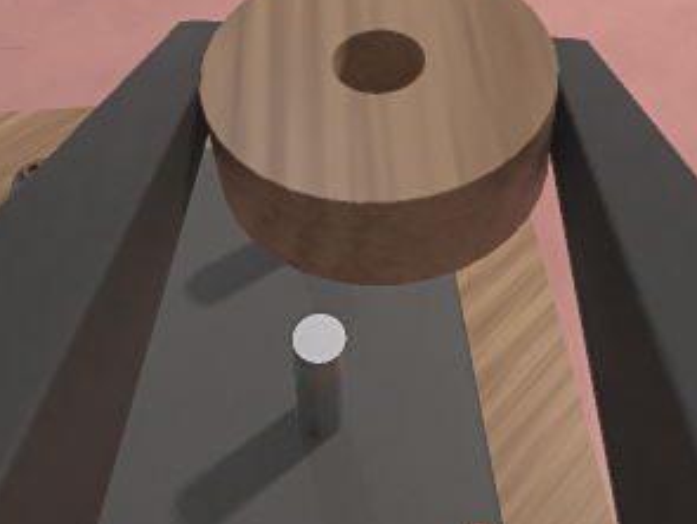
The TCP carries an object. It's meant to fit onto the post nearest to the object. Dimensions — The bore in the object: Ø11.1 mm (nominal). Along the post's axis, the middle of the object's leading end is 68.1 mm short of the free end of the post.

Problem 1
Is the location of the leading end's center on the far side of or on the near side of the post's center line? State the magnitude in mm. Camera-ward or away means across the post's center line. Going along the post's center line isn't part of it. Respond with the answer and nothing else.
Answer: near side, 10.9 mm
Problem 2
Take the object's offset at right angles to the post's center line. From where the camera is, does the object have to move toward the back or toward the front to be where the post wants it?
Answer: back
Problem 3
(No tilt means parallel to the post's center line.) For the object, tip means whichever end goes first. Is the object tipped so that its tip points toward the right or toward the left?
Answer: Its tip points toward the right.
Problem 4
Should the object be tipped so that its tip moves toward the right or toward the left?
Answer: Its tip should move toward the left.
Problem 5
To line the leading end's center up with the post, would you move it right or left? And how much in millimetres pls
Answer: left, 9.3 mm
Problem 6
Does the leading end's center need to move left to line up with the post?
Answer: yes
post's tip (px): [319, 338]
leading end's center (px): [383, 145]
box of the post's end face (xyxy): [292, 314, 345, 362]
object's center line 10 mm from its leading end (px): [380, 90]
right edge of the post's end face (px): [345, 337]
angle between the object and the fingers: 76 deg
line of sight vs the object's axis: 42 deg
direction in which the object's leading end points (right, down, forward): [0.04, 0.76, 0.65]
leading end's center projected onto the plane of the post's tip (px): [370, 395]
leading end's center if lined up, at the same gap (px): [313, 83]
